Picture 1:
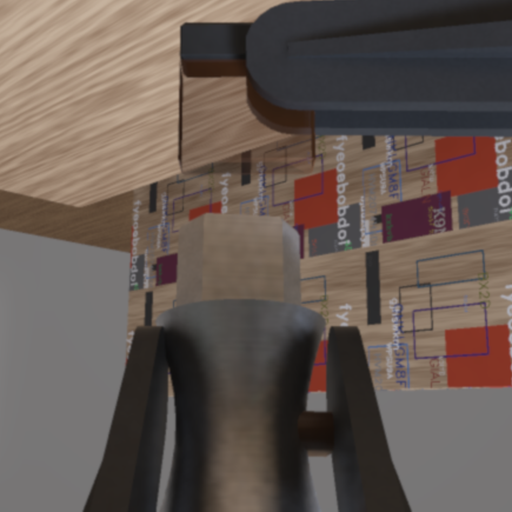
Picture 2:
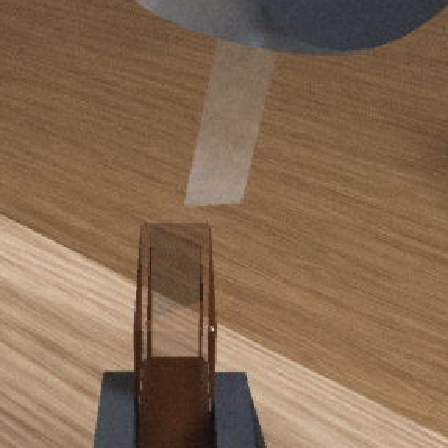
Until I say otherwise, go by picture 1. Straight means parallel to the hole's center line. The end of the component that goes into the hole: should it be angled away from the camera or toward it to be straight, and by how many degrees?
Toward the camera, 10°

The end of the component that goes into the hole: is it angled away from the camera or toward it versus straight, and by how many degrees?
Away from the camera, 10°

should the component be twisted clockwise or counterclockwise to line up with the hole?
counterclockwise

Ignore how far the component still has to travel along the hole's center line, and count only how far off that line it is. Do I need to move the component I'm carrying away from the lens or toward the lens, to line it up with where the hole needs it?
I need to move it away from the lens.

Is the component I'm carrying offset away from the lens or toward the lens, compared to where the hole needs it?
It's offset toward the lens.

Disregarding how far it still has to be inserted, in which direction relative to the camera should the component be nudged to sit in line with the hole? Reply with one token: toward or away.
away

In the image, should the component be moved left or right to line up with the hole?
Right

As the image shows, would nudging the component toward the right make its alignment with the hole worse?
No
